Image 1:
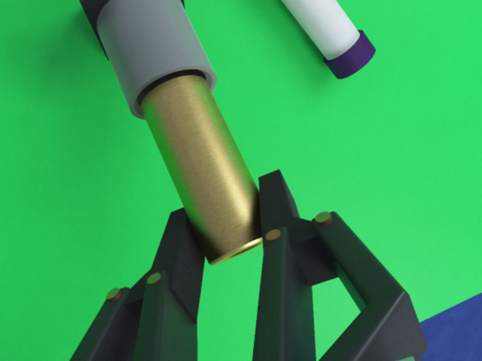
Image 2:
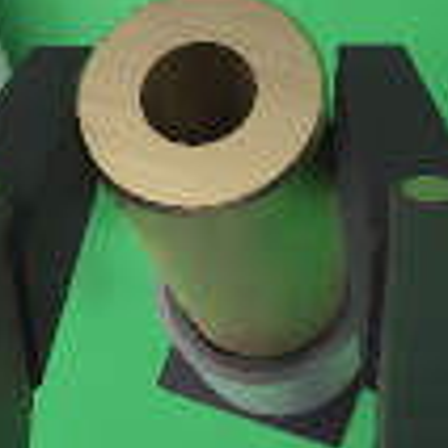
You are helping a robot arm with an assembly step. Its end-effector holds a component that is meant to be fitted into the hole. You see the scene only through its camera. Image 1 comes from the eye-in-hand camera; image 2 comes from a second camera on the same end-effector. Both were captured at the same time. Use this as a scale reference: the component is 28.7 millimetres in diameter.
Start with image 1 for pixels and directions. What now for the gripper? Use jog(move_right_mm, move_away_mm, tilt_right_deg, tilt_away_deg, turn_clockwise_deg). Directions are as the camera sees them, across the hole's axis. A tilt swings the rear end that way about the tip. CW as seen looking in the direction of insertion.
jog(0.2, -0.3, -1, -1, 0)
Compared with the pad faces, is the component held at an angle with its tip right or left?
Left
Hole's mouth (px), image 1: [174, 95]
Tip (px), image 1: [174, 96]
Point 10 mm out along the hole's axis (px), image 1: [183, 115]
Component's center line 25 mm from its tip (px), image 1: [198, 149]
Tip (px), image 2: [262, 276]
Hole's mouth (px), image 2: [261, 278]
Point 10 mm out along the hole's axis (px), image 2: [255, 261]
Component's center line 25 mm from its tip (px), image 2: [245, 227]
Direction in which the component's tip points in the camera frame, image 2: [0.11, 0.43, 0.90]
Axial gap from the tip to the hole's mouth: 0.5 mm
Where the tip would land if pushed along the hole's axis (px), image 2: [262, 277]
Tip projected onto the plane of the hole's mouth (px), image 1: [173, 95]
